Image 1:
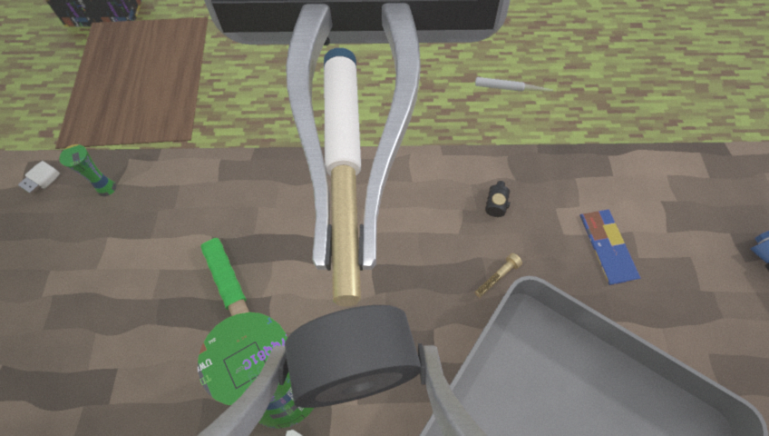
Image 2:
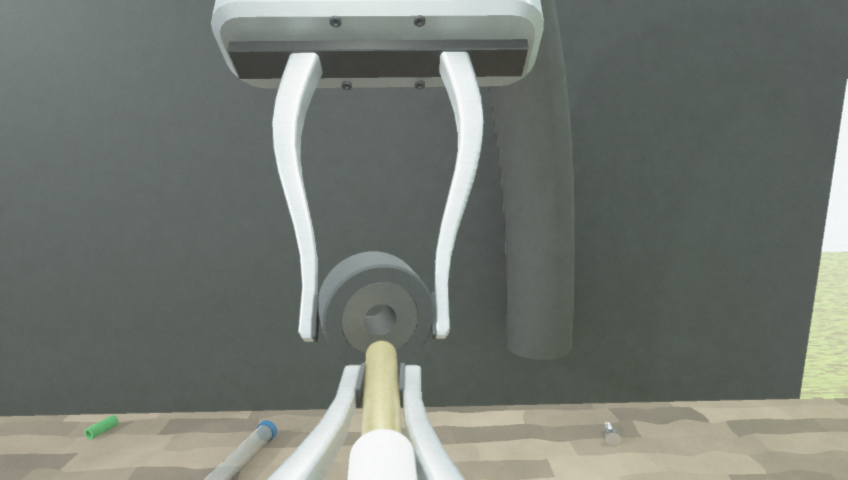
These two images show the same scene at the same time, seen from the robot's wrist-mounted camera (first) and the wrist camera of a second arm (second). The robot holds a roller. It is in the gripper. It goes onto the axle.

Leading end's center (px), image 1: (346, 329)
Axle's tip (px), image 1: (346, 302)
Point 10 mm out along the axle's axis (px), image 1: (347, 334)
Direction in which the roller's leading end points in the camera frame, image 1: [-0.26, -0.84, 0.47]
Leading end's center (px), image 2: (380, 319)
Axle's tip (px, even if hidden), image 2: (381, 353)
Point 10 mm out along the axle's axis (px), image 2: (381, 340)
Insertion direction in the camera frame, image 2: [0.09, 0.22, -0.97]
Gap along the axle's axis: 10.3 mm
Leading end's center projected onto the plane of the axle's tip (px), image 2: (380, 332)
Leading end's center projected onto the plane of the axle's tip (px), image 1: (345, 295)
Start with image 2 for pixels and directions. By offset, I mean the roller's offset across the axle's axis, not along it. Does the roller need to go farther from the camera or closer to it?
Farther from the camera, by 6.9 mm.
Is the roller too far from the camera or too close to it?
Too close to the camera, by 6.9 mm.
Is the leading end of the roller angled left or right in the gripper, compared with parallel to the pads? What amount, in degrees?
15 degrees right
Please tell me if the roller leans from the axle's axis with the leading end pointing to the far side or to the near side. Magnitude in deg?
1 degree to the far side
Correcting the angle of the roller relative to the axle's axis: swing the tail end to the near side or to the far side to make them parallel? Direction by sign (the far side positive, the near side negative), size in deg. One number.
1
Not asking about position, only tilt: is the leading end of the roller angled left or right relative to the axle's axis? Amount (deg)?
11 degrees right
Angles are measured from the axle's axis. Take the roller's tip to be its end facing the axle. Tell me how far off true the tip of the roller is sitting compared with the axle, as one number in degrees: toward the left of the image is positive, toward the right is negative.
-11°
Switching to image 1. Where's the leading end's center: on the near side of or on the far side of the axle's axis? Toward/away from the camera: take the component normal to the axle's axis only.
Near side
